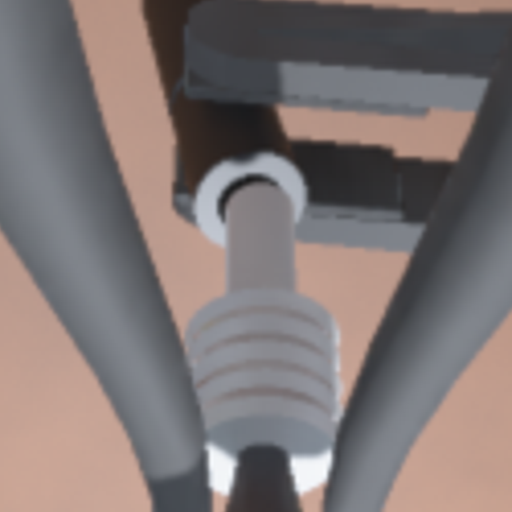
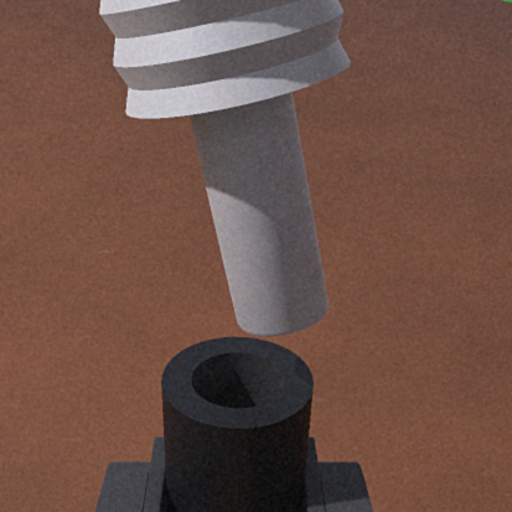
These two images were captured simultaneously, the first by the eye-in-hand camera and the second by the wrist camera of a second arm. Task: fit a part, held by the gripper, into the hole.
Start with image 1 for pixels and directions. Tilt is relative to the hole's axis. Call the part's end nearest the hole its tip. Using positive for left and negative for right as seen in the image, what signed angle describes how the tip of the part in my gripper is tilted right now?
-13°
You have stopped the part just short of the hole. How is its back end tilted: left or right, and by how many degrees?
Left, 13°
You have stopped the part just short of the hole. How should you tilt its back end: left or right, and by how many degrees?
Right, 13°
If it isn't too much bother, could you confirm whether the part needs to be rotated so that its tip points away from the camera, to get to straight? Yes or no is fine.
Yes
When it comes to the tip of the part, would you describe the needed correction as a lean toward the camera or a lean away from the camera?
Away
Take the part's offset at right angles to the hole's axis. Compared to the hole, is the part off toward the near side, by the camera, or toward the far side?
Toward the near side, 3.5 mm.
